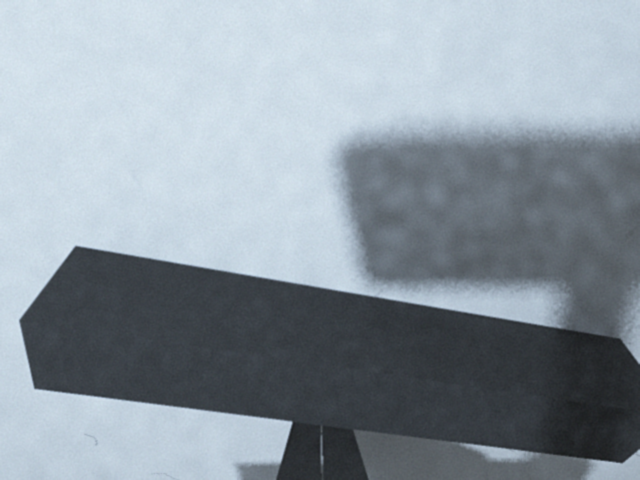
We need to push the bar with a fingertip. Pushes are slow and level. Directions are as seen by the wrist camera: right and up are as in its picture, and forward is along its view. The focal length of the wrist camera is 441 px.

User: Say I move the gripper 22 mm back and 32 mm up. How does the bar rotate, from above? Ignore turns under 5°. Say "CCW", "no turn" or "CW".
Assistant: CW
